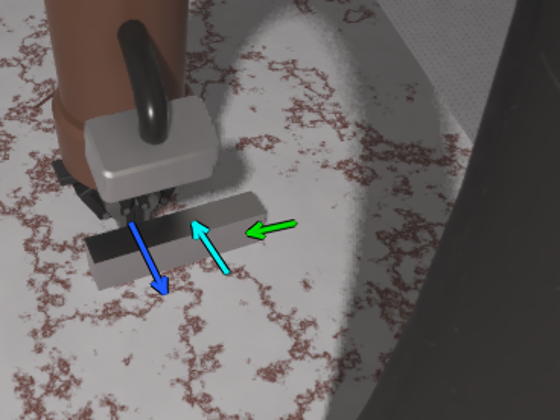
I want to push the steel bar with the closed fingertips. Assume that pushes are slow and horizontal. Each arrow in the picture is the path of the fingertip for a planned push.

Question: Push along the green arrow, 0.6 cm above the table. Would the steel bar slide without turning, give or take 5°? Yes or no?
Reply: Yes
